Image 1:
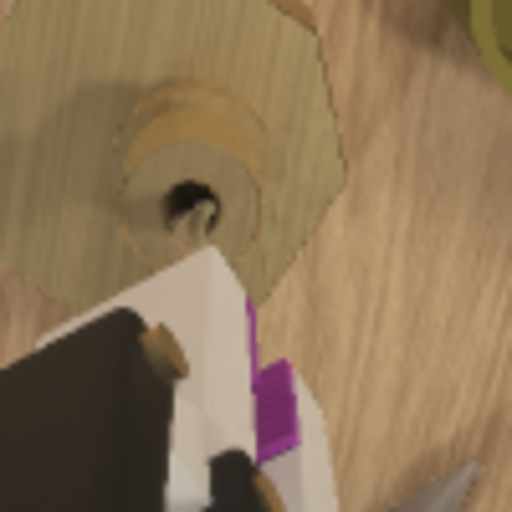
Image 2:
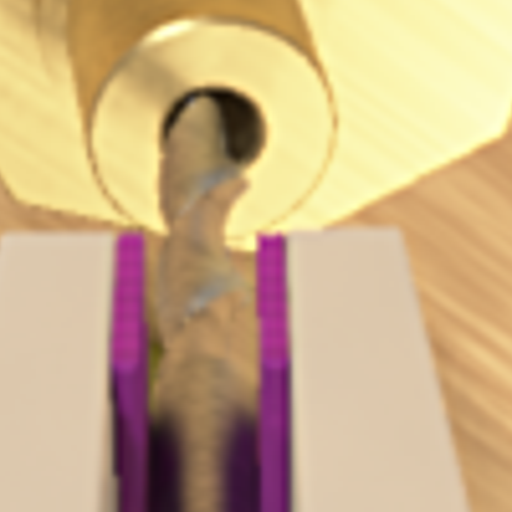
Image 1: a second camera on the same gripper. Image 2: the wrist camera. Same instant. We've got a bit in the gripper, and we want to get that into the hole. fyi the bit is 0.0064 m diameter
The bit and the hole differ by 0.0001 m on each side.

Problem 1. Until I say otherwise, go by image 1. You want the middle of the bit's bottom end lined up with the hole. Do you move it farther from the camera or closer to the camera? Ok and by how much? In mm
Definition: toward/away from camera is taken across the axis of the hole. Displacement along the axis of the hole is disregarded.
closer, 1 mm
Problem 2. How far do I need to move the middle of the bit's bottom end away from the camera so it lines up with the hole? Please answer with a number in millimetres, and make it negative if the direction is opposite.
-1
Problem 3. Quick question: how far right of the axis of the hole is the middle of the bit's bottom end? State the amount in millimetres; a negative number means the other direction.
0
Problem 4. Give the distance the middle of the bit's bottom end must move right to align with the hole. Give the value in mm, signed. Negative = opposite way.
0
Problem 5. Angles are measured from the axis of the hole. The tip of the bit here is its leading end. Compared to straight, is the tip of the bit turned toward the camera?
Yes
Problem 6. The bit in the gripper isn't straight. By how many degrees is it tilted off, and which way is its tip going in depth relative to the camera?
7.2°, tip toward the camera
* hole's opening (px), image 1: (190,210)
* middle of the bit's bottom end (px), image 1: (192,215)
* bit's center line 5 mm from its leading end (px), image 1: (193,232)
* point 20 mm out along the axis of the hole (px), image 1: (187,260)
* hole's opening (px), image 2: (212,135)
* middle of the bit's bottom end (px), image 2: (203,137)
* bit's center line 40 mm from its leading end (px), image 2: (204,418)
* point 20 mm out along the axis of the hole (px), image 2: (251,275)
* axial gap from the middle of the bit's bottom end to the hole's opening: 0 mm
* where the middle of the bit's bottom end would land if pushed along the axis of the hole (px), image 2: (203,134)
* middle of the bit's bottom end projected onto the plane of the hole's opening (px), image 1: (192,214)
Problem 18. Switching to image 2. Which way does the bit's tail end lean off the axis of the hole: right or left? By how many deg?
left, 6.1 degrees
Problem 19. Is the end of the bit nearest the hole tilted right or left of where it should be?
right
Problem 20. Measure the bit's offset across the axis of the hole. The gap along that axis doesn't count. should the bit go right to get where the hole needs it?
yes
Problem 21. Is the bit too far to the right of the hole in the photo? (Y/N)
N
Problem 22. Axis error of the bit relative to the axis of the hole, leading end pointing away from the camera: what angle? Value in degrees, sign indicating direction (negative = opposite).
4.2
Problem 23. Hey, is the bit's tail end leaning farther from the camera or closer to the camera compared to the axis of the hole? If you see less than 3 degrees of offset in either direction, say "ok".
closer
